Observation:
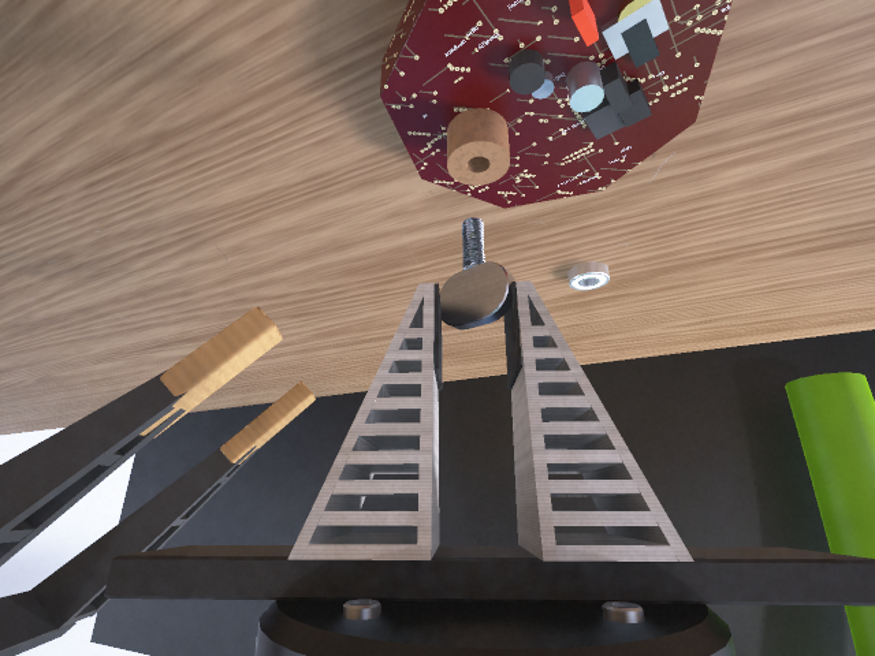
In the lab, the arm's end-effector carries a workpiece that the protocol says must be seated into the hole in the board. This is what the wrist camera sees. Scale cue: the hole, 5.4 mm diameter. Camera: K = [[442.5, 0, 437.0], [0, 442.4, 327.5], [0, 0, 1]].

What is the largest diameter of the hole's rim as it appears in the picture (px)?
23 px

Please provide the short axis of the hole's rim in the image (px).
16 px

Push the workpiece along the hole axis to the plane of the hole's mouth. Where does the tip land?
[470, 172]

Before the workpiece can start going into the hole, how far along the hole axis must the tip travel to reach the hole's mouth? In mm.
14.5 mm

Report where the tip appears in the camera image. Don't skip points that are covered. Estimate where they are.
[472, 223]

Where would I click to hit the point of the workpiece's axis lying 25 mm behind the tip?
[475, 323]

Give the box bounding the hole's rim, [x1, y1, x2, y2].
[467, 156, 489, 172]

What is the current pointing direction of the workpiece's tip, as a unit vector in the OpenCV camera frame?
[0.01, -0.93, 0.36]

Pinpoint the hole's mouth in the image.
[478, 164]

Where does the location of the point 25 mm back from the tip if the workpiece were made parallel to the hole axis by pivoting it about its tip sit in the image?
[476, 323]

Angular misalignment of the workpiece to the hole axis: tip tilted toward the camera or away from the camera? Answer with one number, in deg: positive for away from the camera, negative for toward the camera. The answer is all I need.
0

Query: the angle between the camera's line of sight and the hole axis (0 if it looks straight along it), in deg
49 degrees

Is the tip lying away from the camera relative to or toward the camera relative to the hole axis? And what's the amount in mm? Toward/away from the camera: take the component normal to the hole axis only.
away, 2.4 mm

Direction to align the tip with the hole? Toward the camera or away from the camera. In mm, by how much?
toward, 2.4 mm
